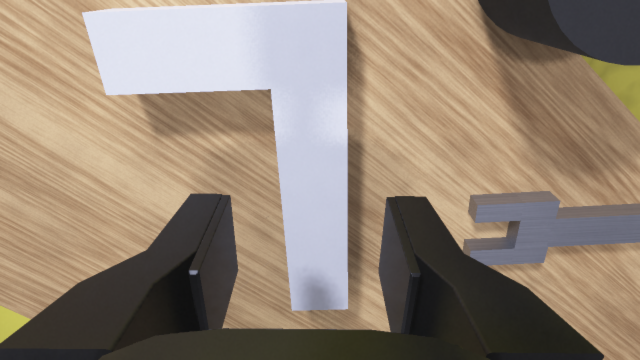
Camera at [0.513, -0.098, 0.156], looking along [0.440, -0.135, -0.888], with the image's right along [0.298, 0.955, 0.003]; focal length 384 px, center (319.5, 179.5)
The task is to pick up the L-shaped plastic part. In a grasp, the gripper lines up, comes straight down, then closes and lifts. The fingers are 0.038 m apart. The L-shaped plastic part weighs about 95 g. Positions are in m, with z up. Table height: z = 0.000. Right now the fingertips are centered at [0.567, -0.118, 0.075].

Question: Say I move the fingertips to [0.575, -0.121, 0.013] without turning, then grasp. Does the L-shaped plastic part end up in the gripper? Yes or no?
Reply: Yes
